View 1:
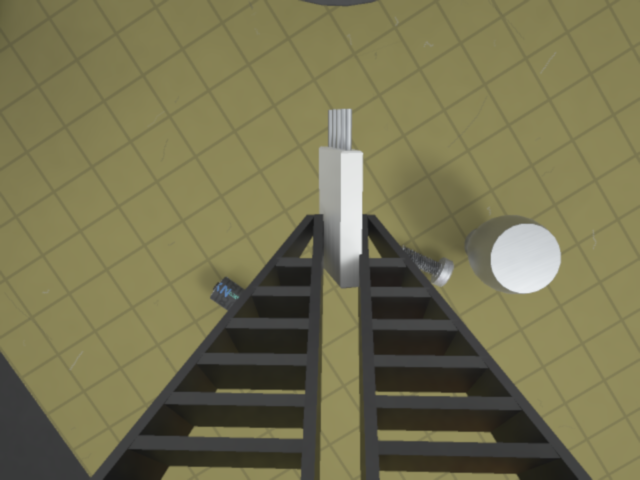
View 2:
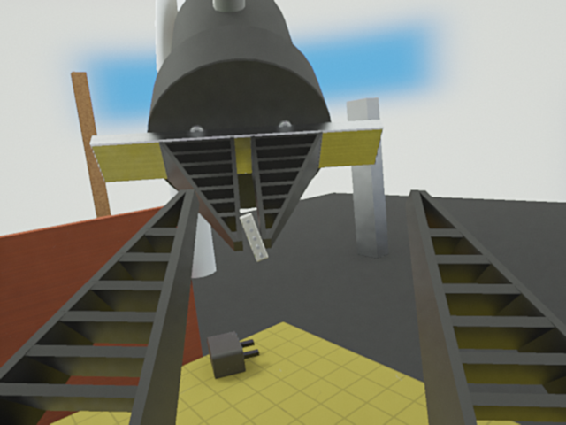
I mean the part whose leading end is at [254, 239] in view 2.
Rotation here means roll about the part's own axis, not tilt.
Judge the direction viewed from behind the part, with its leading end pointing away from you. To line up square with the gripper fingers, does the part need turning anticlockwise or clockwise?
anticlockwise

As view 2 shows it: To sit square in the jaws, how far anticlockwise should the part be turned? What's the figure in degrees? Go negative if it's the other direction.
-17

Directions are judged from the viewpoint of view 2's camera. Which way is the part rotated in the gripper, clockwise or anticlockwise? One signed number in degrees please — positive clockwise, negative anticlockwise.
-17

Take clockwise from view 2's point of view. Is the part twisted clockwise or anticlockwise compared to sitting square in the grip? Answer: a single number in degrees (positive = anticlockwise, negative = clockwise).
17
